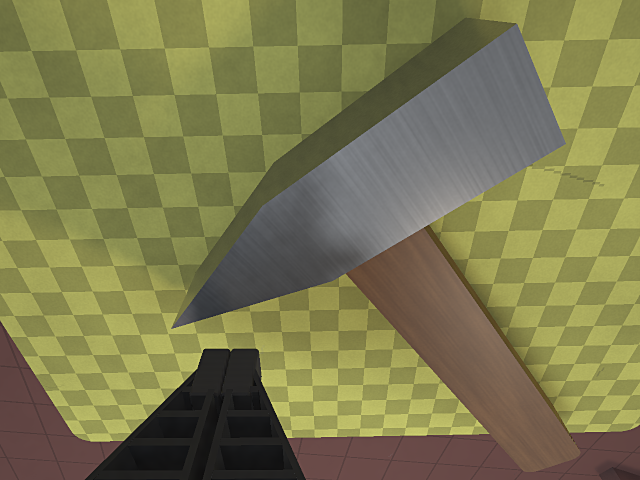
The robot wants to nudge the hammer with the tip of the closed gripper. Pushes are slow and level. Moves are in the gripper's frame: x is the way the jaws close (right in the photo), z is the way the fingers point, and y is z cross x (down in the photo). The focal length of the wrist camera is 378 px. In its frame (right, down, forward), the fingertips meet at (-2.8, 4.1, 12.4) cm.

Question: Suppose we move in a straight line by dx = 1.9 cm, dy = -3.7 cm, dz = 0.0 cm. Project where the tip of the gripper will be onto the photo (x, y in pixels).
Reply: (286, 273)

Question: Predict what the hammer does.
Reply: It slides, and turns clockwise by about 15° (seen from above).
